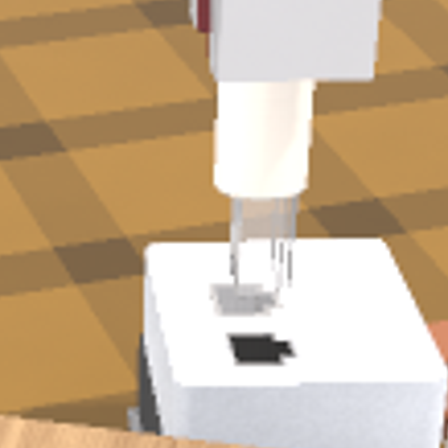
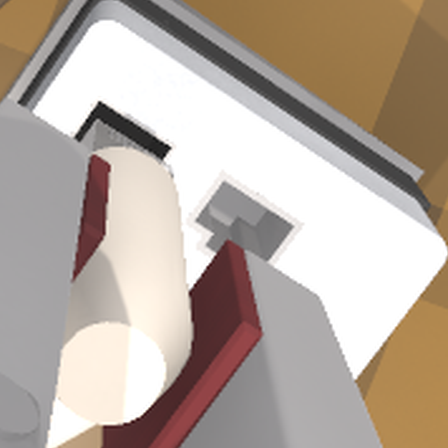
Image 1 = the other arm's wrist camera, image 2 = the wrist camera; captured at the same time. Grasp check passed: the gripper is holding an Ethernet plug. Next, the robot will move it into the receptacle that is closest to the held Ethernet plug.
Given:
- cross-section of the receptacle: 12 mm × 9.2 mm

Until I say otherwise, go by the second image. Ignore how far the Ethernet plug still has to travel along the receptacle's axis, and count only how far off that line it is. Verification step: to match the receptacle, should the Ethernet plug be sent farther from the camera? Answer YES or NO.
YES
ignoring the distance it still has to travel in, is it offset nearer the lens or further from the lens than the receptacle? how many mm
nearer the lens, 1 mm
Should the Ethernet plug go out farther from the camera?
Yes
